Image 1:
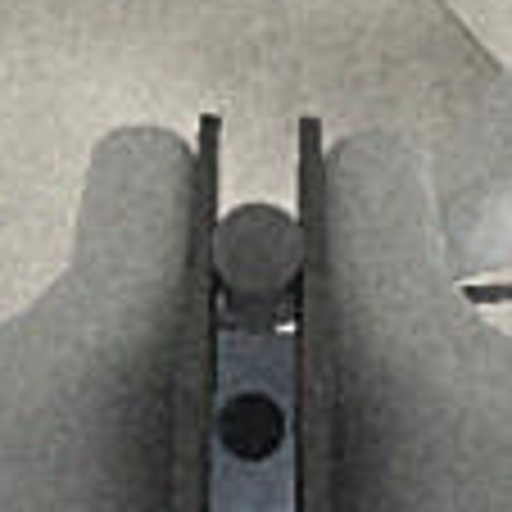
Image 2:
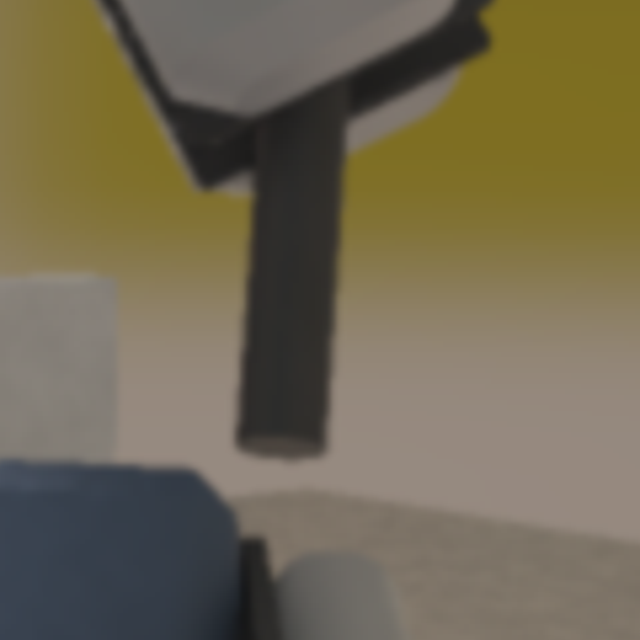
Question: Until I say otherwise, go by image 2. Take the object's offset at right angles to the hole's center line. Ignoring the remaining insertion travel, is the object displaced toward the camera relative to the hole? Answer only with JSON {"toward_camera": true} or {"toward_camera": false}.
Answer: {"toward_camera": true}
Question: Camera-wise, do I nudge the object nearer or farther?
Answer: farther
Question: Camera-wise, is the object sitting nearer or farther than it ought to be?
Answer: nearer
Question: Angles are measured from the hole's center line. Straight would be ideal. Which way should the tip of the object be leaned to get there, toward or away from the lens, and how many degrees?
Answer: Toward the lens, 2°
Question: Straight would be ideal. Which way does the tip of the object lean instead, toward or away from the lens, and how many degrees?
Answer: Away from the lens, 2°
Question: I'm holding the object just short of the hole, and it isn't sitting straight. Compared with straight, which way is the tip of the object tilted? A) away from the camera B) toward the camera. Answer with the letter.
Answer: A
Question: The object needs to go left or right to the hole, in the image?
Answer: Left
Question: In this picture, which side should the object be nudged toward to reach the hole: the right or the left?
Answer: It should be nudged toward the left.
